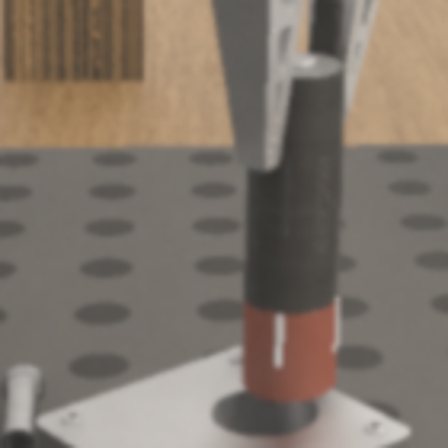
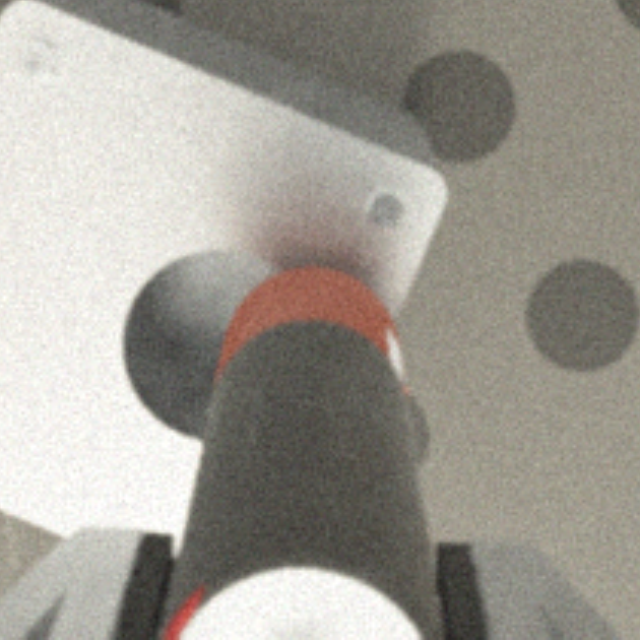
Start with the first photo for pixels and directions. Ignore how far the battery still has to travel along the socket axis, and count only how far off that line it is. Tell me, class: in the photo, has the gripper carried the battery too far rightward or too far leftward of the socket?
It has carried it too far rightward.

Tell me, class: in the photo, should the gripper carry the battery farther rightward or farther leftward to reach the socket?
It should carry it farther leftward.

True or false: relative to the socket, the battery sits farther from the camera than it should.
True

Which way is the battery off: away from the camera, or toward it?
away
